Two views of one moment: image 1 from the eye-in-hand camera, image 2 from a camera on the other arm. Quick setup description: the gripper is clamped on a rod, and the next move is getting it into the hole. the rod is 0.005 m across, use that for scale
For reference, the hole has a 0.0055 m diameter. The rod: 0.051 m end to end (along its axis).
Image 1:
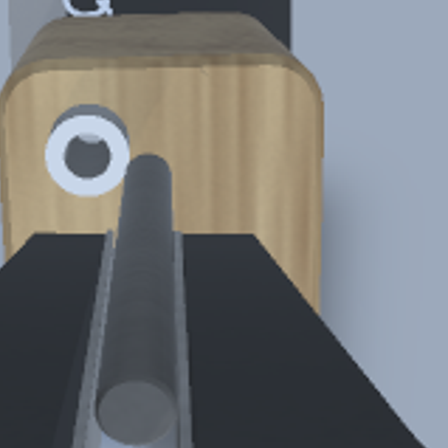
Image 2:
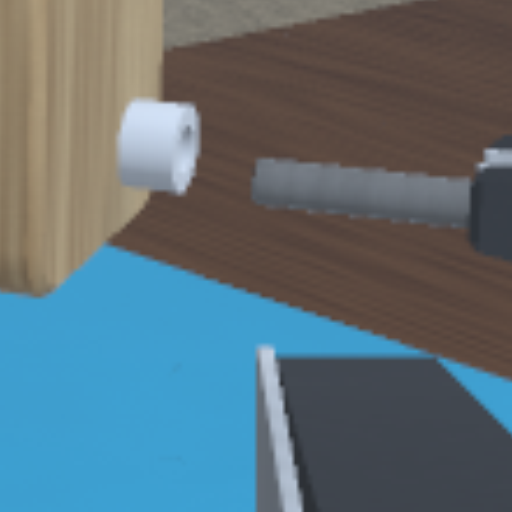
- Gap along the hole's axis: 10.0 mm
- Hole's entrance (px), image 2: [185, 149]
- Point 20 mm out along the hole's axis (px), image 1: [79, 208]
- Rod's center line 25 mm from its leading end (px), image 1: [143, 259]
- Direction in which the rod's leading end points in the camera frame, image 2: [-0.96, -0.09, 0.26]
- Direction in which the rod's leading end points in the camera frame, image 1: [0.00, -0.20, 0.98]

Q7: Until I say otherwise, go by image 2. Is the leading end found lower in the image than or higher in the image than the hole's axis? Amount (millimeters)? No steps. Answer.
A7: 2.5 mm lower

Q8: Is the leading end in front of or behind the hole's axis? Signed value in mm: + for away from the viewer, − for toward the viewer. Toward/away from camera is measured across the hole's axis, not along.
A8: -6.4
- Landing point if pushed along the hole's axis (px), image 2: [166, 169]

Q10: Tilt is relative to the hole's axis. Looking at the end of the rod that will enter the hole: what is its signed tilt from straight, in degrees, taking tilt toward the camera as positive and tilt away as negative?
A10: 2°
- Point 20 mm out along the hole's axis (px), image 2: [363, 171]
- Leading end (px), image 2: [256, 181]
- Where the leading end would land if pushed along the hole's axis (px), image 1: [146, 151]
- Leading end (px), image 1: [148, 175]
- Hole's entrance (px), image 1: [87, 156]

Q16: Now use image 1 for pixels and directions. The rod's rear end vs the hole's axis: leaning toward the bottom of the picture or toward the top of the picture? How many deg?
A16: 0°

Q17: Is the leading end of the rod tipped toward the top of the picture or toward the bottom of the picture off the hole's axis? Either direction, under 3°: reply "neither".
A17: neither

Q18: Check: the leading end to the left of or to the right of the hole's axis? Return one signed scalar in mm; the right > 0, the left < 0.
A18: +6.9

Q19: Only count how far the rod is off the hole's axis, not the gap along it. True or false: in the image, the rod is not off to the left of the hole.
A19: True
